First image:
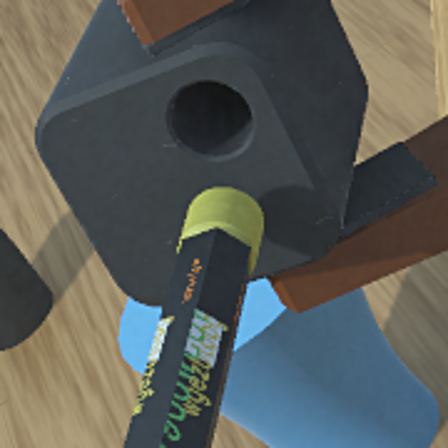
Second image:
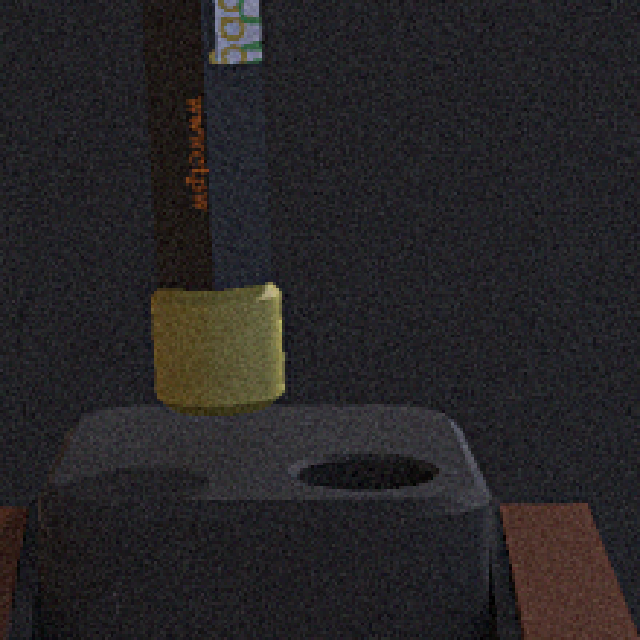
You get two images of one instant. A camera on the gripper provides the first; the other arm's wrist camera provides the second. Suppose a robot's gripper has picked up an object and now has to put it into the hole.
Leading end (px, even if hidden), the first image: (227, 215)
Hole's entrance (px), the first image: (210, 121)
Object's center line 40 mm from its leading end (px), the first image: (174, 421)
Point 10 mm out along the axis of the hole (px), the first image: (196, 161)
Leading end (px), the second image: (221, 404)
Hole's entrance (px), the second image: (364, 470)
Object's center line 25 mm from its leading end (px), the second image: (204, 76)
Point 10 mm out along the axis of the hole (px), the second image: (365, 341)
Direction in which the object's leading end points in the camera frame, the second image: [0.04, 0.98, 0.17]
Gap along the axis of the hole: 4.7 mm
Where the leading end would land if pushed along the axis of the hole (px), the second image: (221, 464)
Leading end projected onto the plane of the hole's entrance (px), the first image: (232, 196)
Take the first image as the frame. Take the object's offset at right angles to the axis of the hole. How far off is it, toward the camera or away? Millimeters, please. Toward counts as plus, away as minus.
-9.5 mm
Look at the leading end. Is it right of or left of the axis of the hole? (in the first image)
Right
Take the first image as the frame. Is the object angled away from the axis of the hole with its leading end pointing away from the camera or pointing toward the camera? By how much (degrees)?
Toward, 2°
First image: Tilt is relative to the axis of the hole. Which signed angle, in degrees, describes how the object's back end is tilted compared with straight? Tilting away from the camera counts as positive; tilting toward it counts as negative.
+2°
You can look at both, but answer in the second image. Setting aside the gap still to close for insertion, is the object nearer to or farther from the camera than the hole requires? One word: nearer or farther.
farther
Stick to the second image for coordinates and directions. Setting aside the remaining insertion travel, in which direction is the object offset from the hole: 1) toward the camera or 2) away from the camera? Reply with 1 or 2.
2
